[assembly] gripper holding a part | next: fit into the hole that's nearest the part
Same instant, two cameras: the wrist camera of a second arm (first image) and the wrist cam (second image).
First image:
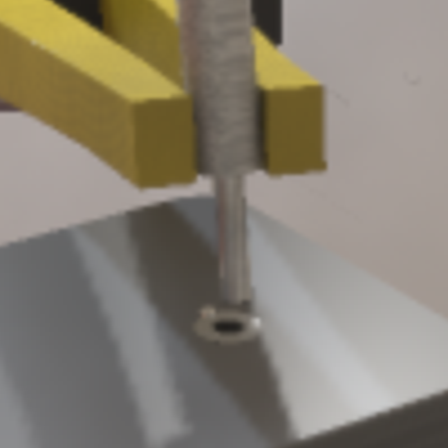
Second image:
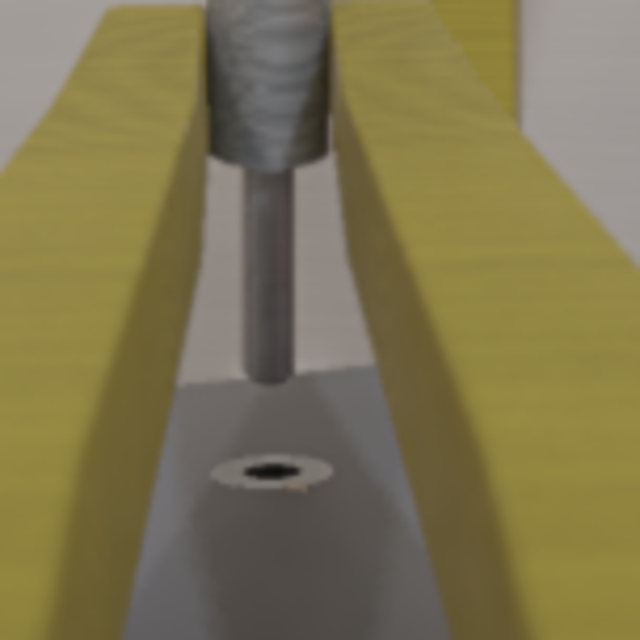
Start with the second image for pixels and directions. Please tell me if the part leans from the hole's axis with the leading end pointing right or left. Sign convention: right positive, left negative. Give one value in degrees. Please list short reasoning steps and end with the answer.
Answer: Leading end at (269, 378)
20 mm back along its center line: (269, 123)
If it were straight, that would be at (261, 113)
The difference has a component of 7.6 px right
At about 13.14 px/mm, that's 7.6 / 13.14 = 0.6 mm
Its back end leans asin(0.6 / 20) = 2° that way, so its leading end points left
Answer: -2

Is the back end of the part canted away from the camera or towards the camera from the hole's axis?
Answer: towards

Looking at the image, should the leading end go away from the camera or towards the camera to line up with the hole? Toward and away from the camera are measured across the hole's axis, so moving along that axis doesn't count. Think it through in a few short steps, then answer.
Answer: The second image: leading end at (269, 378), hole at (272, 472)
The first image: leading end at (237, 301), hole at (228, 327)
Let g be the gap along the axis, d the offset away from the second image's camera, and s the offset to the right in the second image
s ≈ 0.0 mm
In the second image it looks 6.8 mm out along the axis: 0.97 g + 0.26 d = 6.8
In the first image it looks 3.3 mm out along the axis: 0.89 g - 0.44 d - 0.12 s = 3.3
Solving: g = 5.8 mm, d = 4.3 mm
Answer: towards
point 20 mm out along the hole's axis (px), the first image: (228, 190)
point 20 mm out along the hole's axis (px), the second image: (264, 199)
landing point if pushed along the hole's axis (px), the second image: (271, 456)
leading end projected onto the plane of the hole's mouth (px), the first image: (237, 341)
